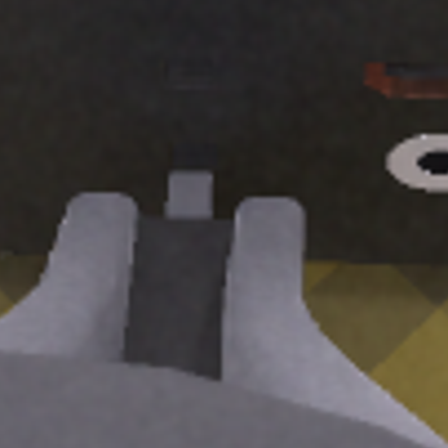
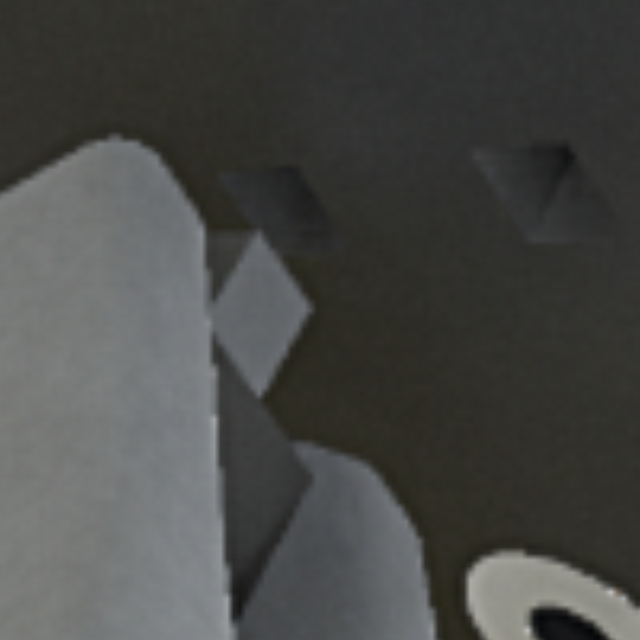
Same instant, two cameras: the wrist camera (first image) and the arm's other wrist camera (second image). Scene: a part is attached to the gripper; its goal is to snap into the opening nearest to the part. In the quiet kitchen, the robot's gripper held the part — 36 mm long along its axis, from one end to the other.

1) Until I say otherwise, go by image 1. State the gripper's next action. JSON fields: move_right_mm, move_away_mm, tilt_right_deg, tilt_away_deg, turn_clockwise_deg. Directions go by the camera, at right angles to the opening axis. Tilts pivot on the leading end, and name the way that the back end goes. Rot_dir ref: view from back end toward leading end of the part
{"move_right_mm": 0.0, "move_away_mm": 0.0, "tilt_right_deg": 0, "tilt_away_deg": 0, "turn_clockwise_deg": 0}

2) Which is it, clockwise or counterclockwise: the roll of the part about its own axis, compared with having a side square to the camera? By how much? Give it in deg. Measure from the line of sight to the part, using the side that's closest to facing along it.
Can't tell exactly from this view: probably between 7° clockwise and 40° counterclockwise. I'd look again from closer, or from another side.

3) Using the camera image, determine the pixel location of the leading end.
(192, 183)

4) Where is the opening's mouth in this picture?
(194, 155)

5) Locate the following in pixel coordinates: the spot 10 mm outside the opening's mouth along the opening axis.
(186, 255)

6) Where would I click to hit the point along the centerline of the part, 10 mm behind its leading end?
(183, 285)

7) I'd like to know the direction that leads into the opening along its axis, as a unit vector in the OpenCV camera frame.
[0.01, -0.76, 0.65]

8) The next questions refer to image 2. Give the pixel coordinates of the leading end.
(249, 269)

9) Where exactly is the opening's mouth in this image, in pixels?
(284, 212)

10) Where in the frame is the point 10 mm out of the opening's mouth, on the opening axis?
(157, 422)

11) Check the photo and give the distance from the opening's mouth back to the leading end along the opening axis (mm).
3

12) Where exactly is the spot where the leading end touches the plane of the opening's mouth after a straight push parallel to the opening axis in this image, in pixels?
(284, 212)

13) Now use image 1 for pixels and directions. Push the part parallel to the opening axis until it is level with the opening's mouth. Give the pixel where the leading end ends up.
(194, 155)

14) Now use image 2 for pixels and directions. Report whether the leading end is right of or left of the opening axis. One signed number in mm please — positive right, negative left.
0

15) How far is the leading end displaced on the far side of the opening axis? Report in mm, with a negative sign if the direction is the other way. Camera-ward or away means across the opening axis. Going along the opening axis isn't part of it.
0
